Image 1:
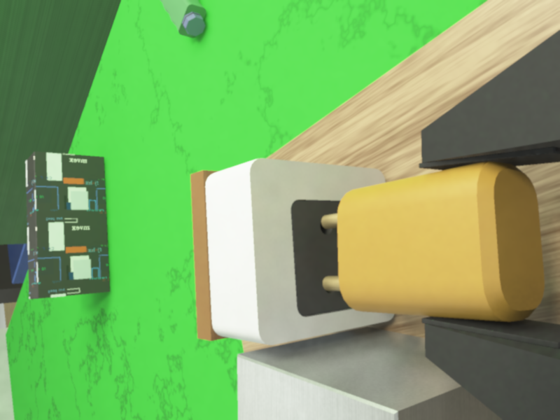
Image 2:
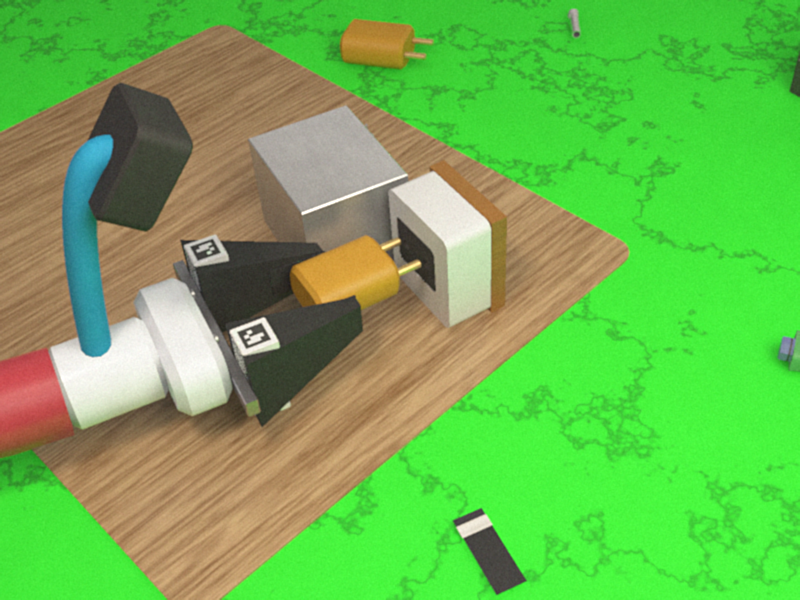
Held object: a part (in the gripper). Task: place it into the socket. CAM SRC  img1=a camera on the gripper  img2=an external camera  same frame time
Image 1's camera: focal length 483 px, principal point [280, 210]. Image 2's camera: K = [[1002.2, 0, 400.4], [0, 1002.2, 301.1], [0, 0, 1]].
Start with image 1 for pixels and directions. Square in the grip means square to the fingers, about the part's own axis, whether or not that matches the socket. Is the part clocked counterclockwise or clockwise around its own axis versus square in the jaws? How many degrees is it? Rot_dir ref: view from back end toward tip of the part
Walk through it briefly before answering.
Across its tip, its midline runs from [325, 215] to [326, 290]
Square in the fingers, that would run from [323, 215] to [328, 290]
So it's rolled about 4° clockwise
Final answer: Clockwise, 4°
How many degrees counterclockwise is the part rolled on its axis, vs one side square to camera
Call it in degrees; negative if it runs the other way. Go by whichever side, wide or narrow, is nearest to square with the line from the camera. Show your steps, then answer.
Across its tip, its midline runs from [325, 215] to [326, 290]
Square to the camera, that would run from [323, 215] to [329, 290]
So it's rolled about 4° clockwise
Final answer: -4
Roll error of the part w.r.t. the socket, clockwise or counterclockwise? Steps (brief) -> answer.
Across its tip, its midline runs from [325, 215] to [326, 290]
Matched to the socket, that would run from [323, 215] to [329, 290]
So it's rolled about 4° clockwise
Final answer: Clockwise
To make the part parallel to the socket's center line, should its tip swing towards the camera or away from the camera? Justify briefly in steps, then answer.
Tip at [326, 252]
50 mm back along its center line: [473, 242]
If it were straight, that would be at [476, 243]
The difference has a component of 3.3 px towards the camera
At about 2.34 px/mm, that's 3.3 / 2.34 = 1.4 mm
Its back end leans asin(1.4 / 50) = 2° that way, so its tip points away from the camera
Final answer: Towards
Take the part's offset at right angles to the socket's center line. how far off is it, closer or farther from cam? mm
closer, 5.2 mm
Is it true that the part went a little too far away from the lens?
No
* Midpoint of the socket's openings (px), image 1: [328, 255]
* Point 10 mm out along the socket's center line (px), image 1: [350, 254]
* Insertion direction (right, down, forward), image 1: [-0.62, 0.11, 0.78]
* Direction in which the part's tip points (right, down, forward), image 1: [-0.59, 0.12, 0.80]
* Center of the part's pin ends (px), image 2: [409, 251]
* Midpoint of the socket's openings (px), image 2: [416, 254]
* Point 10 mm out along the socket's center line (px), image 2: [399, 262]
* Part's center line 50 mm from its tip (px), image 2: [324, 289]
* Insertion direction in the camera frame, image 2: [0.85, -0.41, 0.34]
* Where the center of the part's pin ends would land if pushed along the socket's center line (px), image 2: [416, 248]
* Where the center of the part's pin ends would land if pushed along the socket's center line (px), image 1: [316, 253]
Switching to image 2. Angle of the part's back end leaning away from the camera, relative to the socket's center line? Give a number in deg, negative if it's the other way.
-2
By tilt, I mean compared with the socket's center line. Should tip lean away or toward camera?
toward
